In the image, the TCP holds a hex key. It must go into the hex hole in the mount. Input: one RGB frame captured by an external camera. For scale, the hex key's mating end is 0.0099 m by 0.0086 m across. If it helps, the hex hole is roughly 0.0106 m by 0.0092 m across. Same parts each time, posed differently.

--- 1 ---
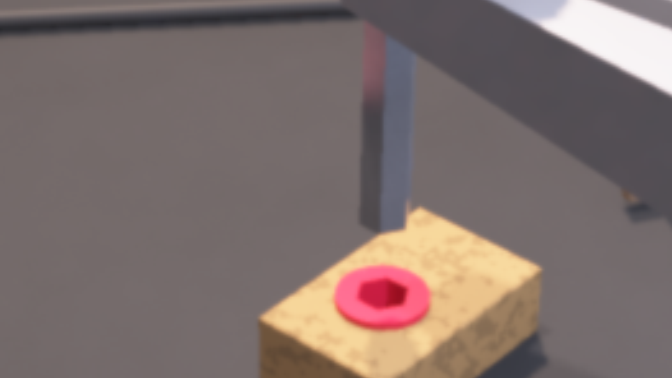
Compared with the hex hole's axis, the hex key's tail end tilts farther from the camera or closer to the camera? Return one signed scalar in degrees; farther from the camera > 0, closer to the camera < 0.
0
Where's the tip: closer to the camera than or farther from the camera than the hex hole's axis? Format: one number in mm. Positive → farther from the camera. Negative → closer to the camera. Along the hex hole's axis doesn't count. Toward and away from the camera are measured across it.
0
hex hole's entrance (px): (382,293)
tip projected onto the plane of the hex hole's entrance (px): (382,293)

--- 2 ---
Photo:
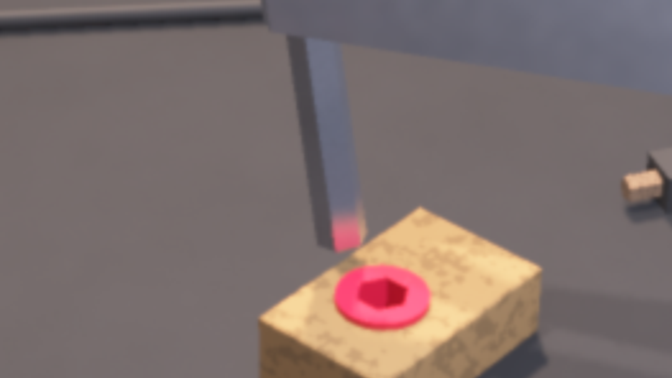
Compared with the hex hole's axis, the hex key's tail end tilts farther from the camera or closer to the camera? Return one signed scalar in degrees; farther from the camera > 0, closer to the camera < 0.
7
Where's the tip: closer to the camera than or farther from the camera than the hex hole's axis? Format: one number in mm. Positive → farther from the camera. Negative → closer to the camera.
13
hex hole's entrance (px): (382,293)
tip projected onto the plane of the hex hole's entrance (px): (342,250)

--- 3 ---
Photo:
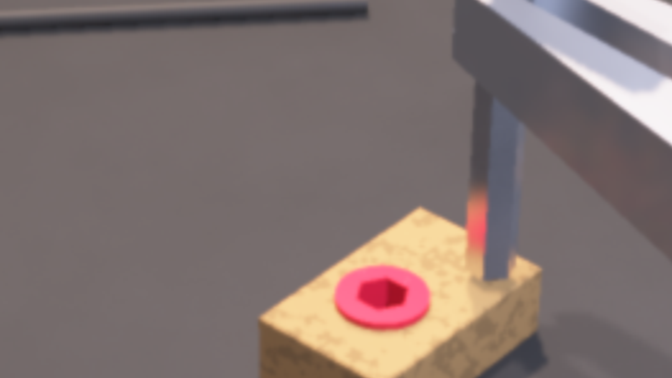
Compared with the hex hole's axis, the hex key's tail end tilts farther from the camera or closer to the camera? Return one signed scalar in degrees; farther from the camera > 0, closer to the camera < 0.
0
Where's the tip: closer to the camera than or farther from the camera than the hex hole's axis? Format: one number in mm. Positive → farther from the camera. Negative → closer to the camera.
9
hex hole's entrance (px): (382,293)
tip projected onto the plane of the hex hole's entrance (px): (490,269)

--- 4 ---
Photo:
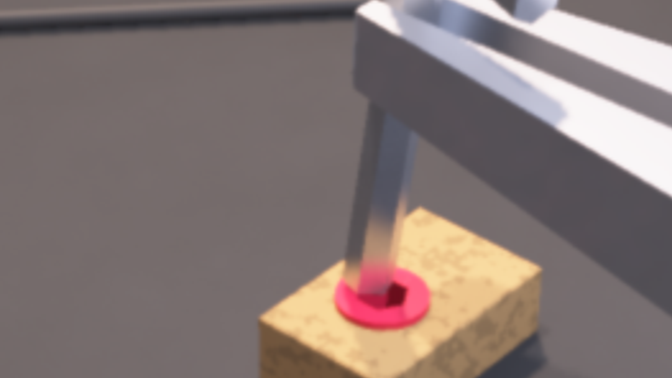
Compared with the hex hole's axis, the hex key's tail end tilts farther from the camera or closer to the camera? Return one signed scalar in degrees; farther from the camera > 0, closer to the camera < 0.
-5
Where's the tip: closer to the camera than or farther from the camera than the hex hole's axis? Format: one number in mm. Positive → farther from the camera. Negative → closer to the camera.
3
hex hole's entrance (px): (382,293)
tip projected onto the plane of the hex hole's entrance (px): (367,283)

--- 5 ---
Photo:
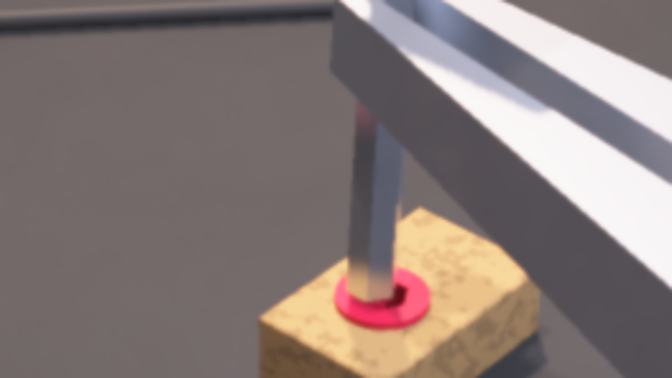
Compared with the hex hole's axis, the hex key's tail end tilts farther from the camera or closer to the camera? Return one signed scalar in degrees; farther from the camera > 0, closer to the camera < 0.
2
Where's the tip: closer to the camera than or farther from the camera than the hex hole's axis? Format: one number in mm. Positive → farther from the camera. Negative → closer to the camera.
-1
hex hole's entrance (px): (382,293)
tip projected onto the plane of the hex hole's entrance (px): (370,297)
